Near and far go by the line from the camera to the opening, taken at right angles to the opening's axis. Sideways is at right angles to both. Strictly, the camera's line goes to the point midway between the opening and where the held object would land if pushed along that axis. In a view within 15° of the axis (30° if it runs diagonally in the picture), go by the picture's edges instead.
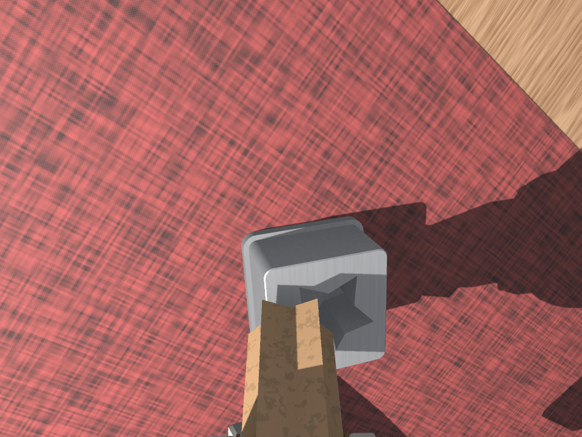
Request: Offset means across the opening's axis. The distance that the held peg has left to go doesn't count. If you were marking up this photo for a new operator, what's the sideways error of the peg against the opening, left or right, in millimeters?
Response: Left, 12 mm

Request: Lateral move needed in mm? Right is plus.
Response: 12 mm

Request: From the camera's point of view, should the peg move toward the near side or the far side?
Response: Toward the far side.

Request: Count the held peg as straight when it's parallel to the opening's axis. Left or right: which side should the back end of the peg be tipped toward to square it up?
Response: Right

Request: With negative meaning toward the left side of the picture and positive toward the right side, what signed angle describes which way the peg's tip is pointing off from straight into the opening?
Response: +21°

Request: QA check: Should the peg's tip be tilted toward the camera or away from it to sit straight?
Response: The tip should be tilted 9° away from the camera.

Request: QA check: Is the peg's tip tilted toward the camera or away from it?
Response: The tip is tilted 9° toward the camera.

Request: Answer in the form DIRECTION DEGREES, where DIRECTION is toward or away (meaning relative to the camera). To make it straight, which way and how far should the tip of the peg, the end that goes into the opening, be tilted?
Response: away 9
